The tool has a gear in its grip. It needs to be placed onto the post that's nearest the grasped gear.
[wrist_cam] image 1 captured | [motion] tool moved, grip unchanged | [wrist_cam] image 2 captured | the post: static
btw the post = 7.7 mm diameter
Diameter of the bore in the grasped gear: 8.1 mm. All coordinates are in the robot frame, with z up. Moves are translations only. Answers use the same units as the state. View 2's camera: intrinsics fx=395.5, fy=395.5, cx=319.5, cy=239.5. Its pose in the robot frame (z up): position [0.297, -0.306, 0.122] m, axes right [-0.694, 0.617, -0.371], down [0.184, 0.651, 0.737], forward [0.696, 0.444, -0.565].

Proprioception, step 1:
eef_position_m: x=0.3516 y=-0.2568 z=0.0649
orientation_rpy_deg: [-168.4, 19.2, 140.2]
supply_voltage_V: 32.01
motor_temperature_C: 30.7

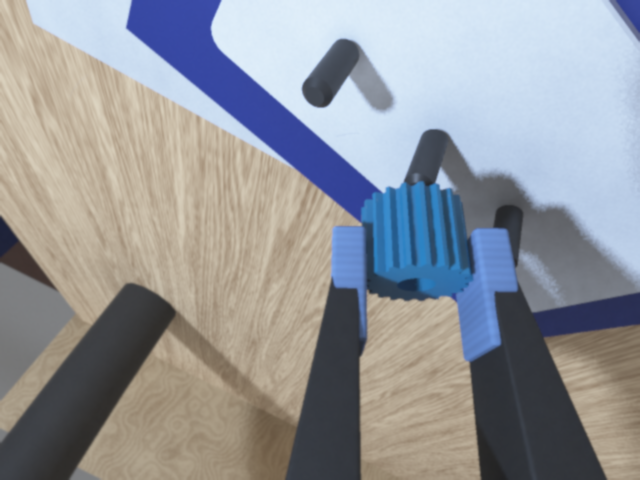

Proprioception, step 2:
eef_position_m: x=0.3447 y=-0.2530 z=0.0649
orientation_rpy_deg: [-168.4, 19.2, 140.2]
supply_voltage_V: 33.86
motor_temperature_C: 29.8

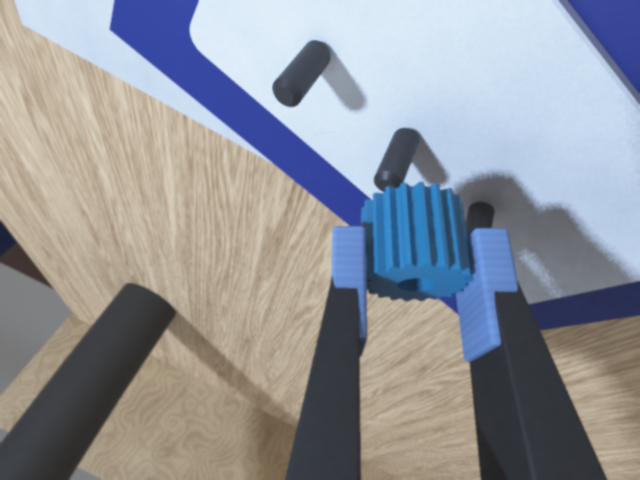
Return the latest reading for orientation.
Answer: [-168.4, 19.2, 140.2]
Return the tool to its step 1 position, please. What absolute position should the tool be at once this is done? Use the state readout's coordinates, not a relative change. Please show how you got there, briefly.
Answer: Now at x=0.3447 y=-0.2530 z=0.0649
Move by x=0.0069 y=-0.0038 z=0.0000
x: 0.3447 + 0.0069 = 0.3516
y: -0.2530 - 0.0038 = -0.2568
z: 0.0649 + 0.0000 = 0.0649
So: x=0.3516 y=-0.2568 z=0.0649
